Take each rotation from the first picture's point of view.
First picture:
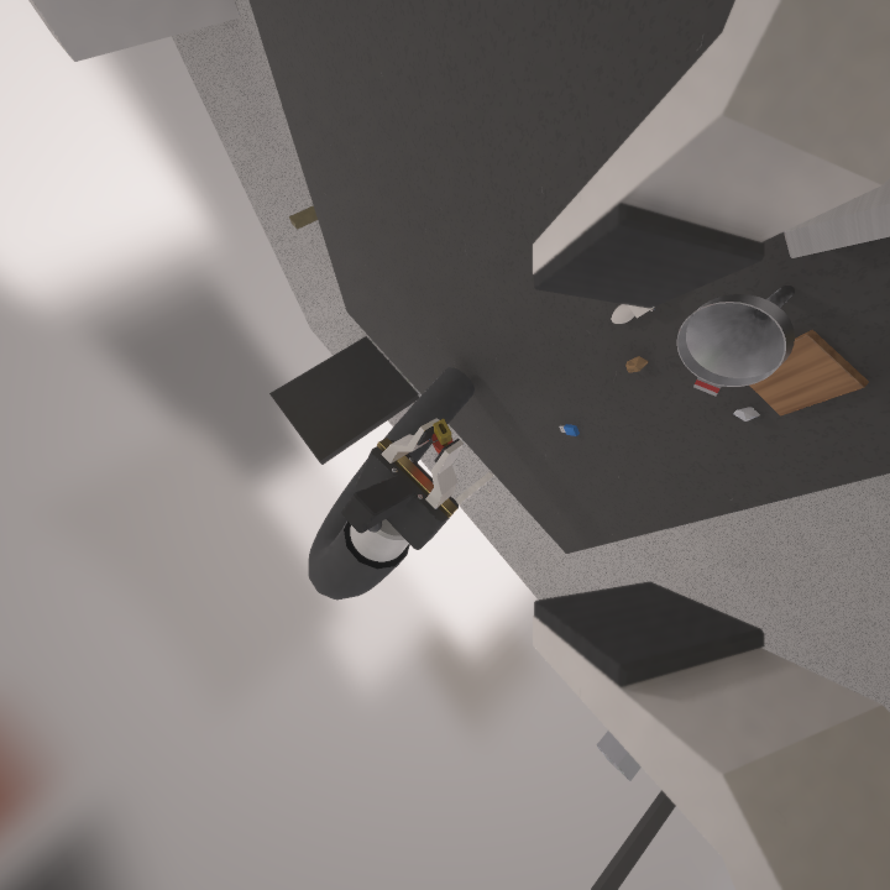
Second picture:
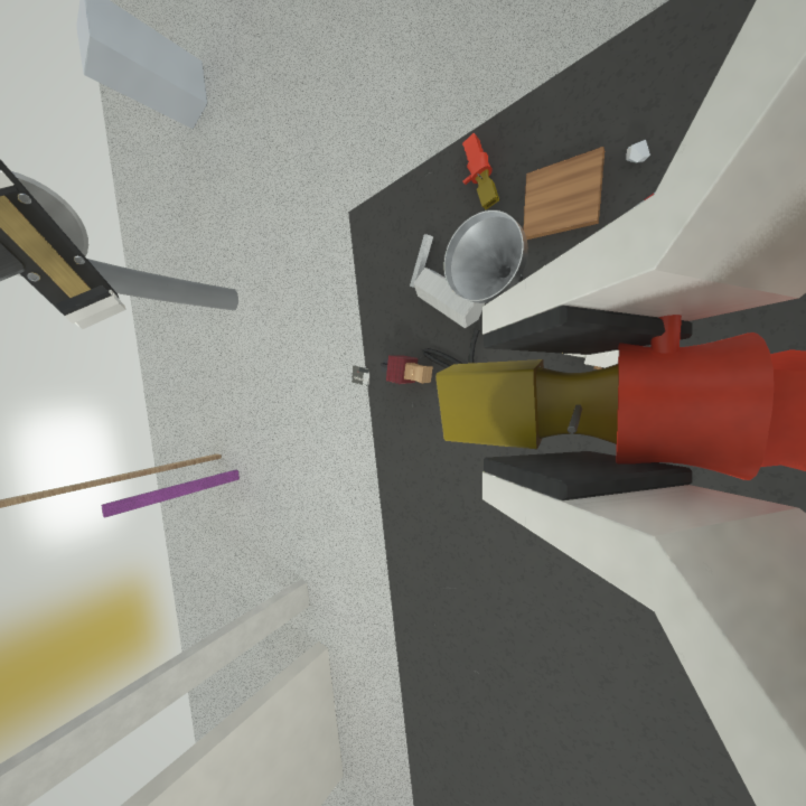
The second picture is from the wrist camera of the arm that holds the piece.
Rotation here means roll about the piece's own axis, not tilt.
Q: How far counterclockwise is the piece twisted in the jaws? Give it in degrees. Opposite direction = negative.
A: -18
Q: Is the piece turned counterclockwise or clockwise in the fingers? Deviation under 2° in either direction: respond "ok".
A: clockwise
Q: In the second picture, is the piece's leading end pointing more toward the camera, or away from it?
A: away
